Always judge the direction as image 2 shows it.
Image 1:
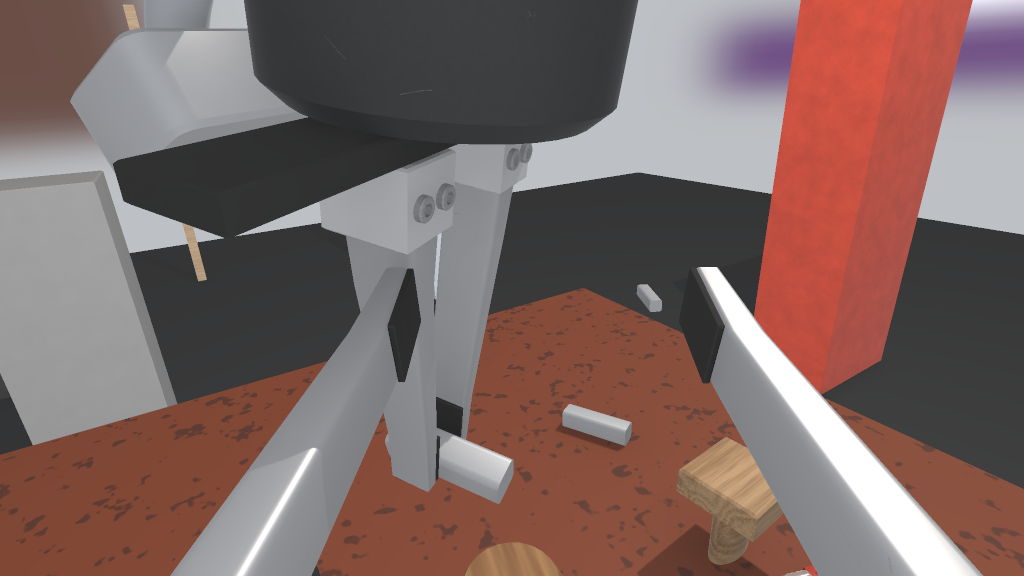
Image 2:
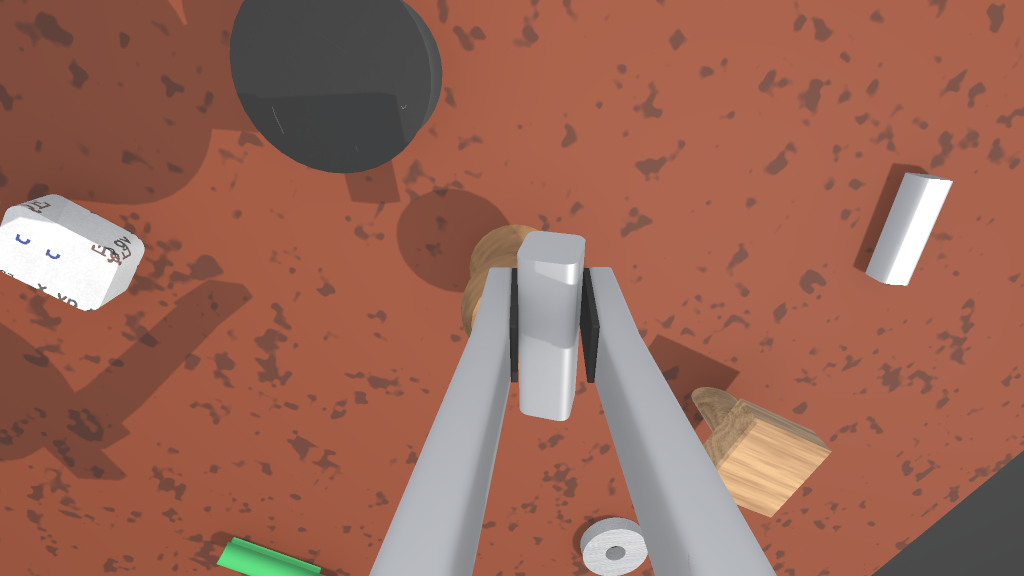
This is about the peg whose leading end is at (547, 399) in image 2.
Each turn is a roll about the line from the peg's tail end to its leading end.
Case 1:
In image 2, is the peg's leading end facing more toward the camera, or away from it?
away
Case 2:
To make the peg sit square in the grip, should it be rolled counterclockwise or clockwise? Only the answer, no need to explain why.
counterclockwise
